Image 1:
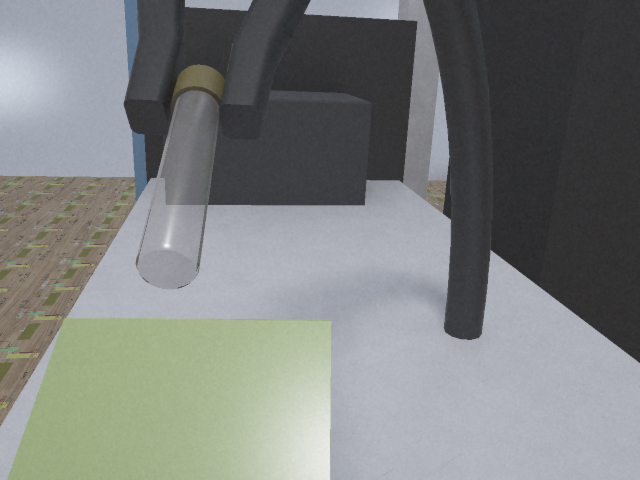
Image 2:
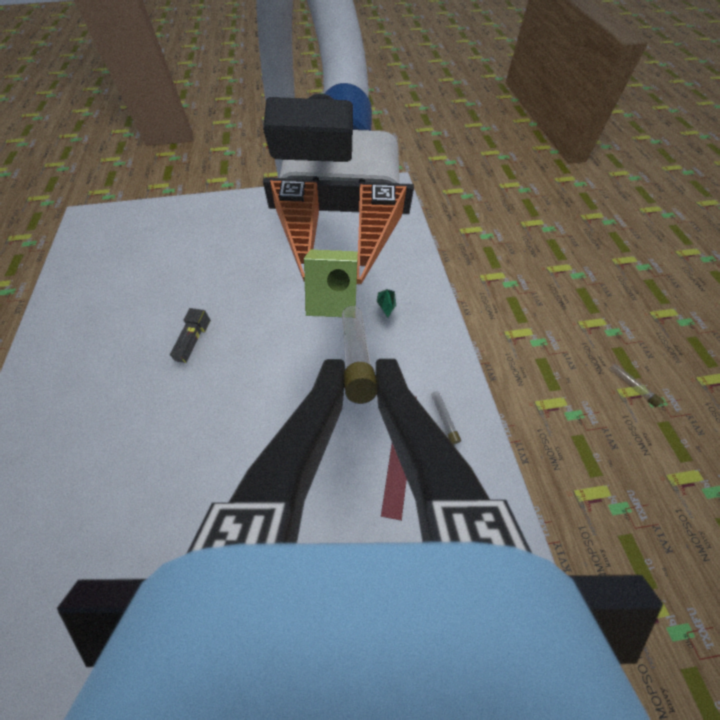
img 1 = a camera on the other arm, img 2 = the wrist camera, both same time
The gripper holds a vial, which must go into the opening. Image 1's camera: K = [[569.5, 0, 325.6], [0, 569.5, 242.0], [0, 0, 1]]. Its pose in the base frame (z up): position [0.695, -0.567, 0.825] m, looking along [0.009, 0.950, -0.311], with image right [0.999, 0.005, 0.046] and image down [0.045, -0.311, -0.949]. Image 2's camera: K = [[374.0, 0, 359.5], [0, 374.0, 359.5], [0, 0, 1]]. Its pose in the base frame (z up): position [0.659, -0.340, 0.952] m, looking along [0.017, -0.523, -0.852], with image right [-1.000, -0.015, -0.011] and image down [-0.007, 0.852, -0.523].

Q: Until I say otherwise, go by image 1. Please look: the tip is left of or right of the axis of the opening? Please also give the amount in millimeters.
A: Left, 4.8 mm

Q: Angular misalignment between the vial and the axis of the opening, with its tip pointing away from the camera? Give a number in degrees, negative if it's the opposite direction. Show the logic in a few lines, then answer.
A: Tip at x=167, y=270
50 mm back along its center line: x=194, y=124
If it were straight, that would be at x=207, y=99
The difference has a component of 26.3 px away from the camera
At about 3.25 px/mm, that's 26.3 / 3.25 = 8.1 mm
Its tail end leans asin(8.1 / 50) = 9° that way, so its tip points towards the camera
Answer: -9

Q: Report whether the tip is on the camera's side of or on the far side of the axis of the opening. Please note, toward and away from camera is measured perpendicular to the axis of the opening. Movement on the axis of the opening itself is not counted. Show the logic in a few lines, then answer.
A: Image 1: tip at x=167, y=270, opening at x=179, y=364
Image 2: tip at x=351, y=314, opening at x=338, y=280
Let g be the gap along the axis, d the offset away from image 1's camera, and s the offset to the right in image 1
s ≈ -4.8 mm
In image 1 it looks 16.0 mm out along the axis: 0.9 g - 0.44 d - 0.01 s = 16.0
In image 2 it looks 16.1 mm out along the axis: 0.25 g + 0.84 d + 0.49 s = 16.1
Solving: g = 24.8 mm, d = 14.6 mm
Answer: Far side

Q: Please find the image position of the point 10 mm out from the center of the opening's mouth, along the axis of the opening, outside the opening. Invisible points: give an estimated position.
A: x=191, y=302

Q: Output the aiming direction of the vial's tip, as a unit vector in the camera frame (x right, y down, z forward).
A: [0.07, 0.68, -0.73]

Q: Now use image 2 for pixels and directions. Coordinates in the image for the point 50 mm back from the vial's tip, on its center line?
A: x=358, y=365

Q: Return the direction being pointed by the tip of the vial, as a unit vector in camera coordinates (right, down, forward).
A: [-0.07, -0.56, 0.82]

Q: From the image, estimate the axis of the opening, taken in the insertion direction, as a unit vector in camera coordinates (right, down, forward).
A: [0.00, -0.43, 0.90]

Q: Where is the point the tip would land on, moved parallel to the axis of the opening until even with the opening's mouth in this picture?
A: x=352, y=301

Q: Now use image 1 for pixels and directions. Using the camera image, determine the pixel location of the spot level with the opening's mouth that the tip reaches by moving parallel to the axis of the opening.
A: x=135, y=401
